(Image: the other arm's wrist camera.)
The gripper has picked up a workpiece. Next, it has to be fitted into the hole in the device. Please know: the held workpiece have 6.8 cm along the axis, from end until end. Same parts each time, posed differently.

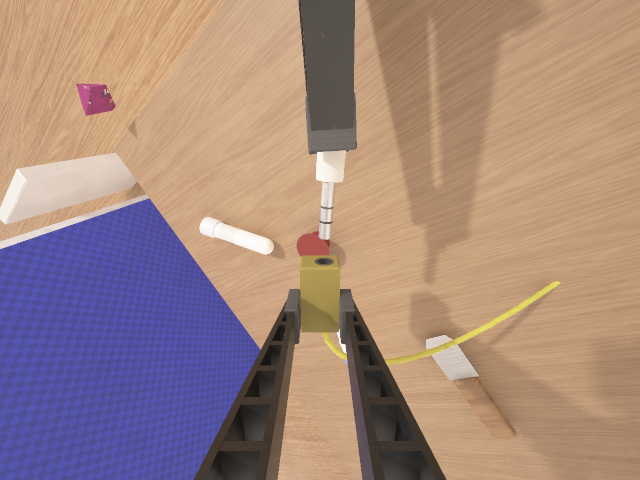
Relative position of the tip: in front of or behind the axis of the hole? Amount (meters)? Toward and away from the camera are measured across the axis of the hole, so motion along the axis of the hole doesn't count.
Behind, 0.0050 m
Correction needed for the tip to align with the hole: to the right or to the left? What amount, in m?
Left, 0.0002 m

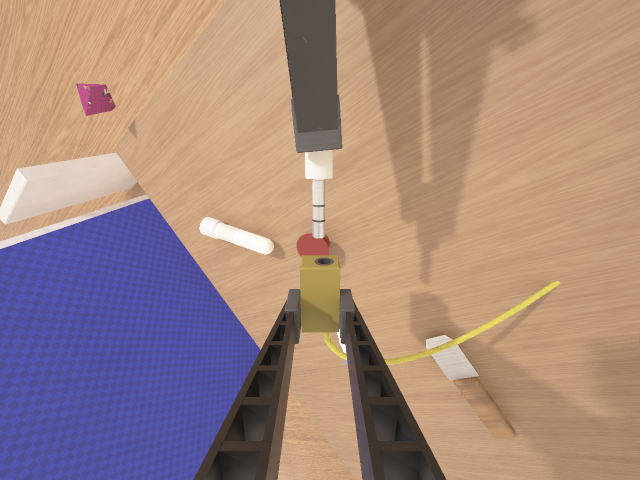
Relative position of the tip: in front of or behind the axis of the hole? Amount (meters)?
Behind, 0.0048 m
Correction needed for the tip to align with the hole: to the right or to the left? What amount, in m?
Right, 0.0027 m

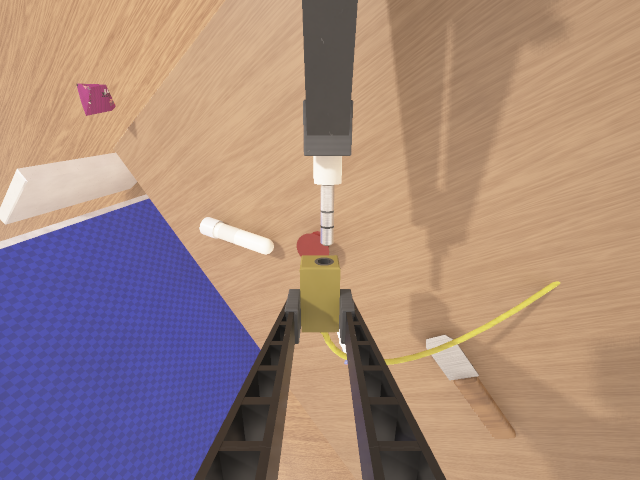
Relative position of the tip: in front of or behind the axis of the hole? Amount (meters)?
0.0000 m
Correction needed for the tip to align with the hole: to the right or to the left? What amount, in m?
Left, 0.0014 m

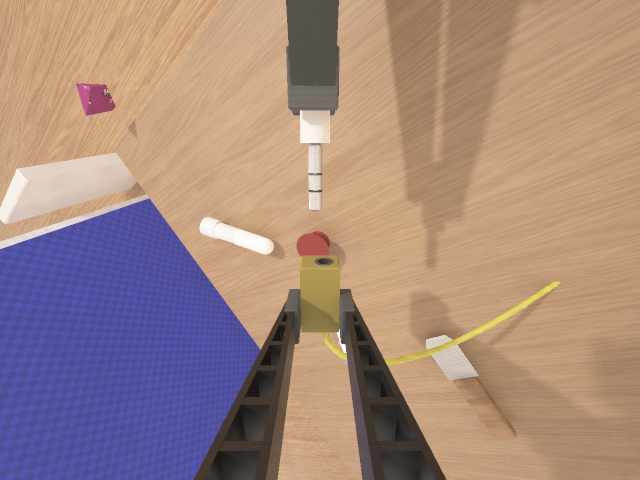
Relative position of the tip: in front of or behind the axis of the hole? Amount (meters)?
Behind, 0.0001 m
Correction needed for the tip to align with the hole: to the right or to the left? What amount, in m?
Right, 0.0042 m
